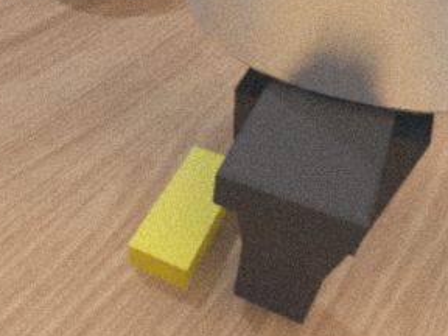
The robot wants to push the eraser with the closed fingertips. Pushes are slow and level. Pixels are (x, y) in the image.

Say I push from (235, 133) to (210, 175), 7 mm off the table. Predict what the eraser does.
It slides along with almost no turn.
